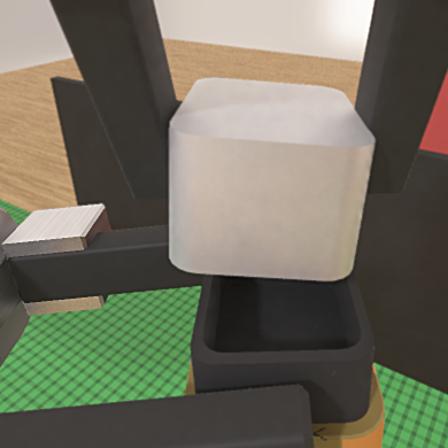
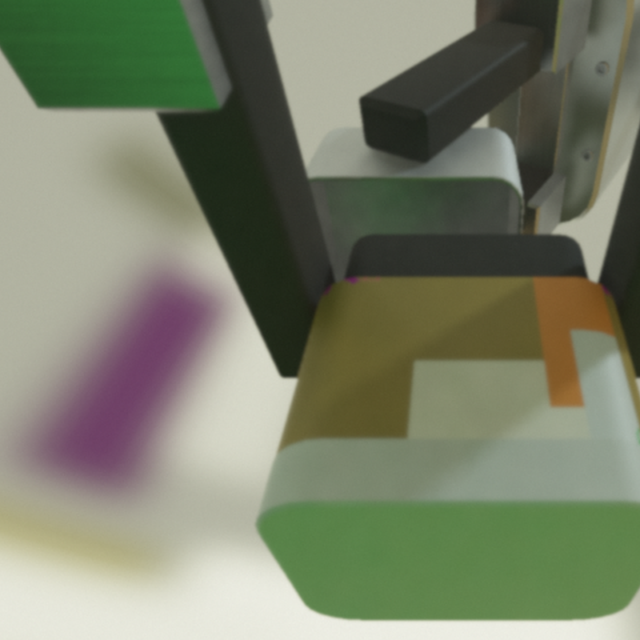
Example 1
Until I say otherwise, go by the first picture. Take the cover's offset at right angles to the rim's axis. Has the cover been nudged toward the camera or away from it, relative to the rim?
Away from it
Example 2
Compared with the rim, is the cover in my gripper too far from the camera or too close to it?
It's too far from the camera.
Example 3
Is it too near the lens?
No
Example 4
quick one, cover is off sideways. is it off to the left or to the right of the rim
to the left
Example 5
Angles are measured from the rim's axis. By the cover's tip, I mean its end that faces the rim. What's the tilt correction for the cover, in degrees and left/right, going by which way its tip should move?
6° right
